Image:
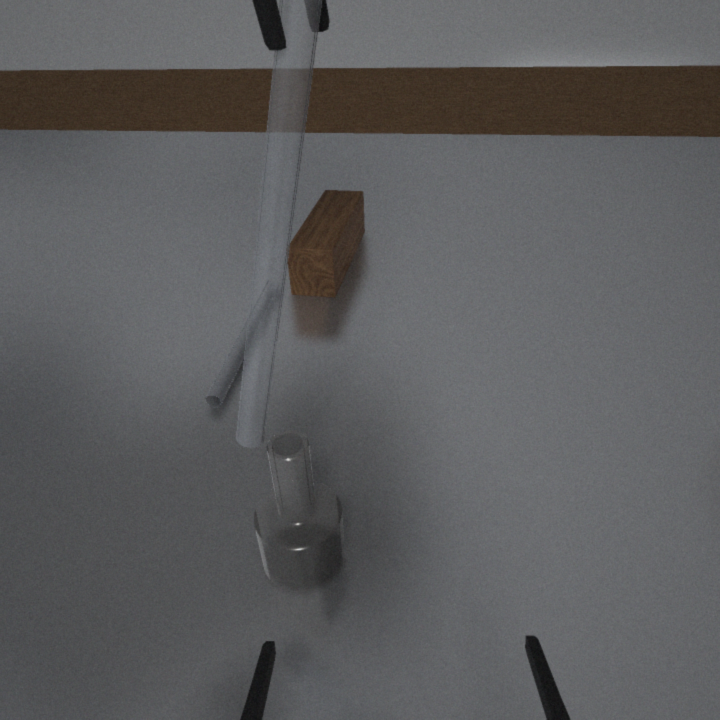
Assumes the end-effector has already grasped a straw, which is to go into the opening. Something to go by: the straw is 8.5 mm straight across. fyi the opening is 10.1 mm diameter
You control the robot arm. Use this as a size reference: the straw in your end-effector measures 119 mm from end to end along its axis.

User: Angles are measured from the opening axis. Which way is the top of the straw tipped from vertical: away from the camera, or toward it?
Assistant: away

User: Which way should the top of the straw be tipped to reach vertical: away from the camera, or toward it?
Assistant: toward

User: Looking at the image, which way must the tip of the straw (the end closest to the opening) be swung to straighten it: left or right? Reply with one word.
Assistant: right

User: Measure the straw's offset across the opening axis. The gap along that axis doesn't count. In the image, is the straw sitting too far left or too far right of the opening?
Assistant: Left

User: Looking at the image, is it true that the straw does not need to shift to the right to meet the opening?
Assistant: No

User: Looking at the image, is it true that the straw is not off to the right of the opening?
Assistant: Yes

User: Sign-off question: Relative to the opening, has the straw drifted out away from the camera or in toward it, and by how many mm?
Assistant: In toward the camera, 2.8 mm

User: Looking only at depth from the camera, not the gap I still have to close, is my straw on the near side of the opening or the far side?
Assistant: It's on the near side.
